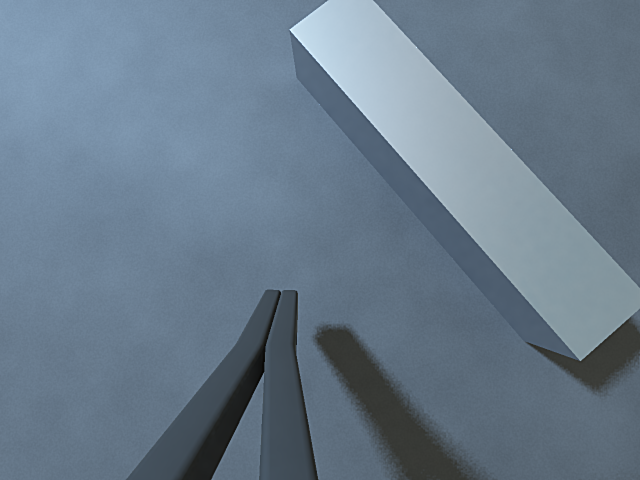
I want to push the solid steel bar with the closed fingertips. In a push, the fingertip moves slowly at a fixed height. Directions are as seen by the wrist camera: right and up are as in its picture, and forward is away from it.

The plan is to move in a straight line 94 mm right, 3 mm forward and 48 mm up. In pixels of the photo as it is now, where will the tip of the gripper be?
[546, 163]

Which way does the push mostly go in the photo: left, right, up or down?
right

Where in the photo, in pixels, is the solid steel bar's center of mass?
[443, 169]

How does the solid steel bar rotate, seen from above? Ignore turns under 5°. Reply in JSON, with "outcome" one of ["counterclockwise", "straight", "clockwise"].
{"outcome": "counterclockwise"}

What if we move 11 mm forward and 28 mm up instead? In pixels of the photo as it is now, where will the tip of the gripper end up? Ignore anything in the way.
[285, 223]
